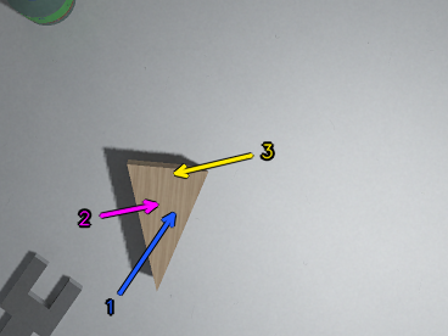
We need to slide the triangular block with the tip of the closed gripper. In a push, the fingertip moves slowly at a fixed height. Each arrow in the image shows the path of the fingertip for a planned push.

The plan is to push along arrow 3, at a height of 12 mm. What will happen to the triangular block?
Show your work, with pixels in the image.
The push goes from [251, 155] to [176, 173].
In the image, it goes mostly left.
The center of mass is at [163, 204].
The push's line passes above the center of mass.
Pushing left, above the center of mass, turns it counterclockwise.
Answer: It slides, and turns counterclockwise by about 20° (seen from above).
